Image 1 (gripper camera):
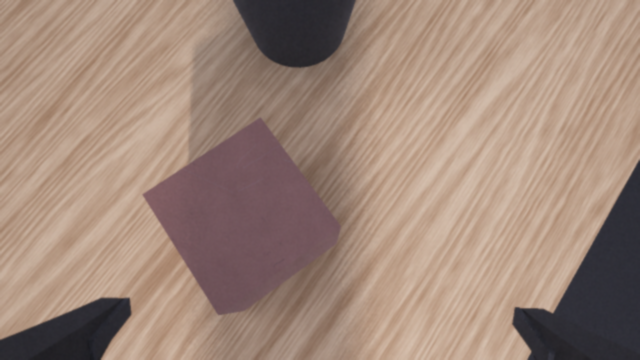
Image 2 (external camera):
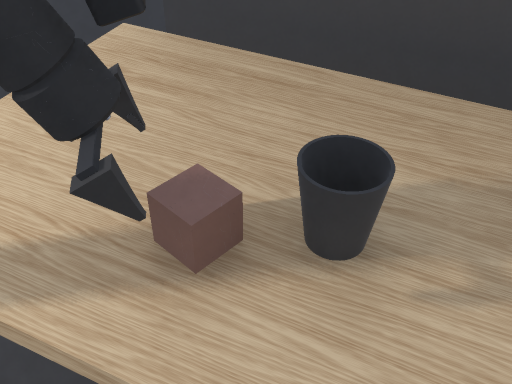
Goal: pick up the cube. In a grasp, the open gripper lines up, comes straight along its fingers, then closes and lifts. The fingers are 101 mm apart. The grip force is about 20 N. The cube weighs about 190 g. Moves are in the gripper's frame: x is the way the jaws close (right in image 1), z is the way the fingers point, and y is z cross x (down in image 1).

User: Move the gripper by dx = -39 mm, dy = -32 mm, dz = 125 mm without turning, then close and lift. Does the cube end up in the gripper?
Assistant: No.

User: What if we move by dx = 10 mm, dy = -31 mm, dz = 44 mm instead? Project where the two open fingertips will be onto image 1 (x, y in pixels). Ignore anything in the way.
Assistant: (207, 158) and (501, 165)

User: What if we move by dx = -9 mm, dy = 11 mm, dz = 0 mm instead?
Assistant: (102, 341) and (474, 351)
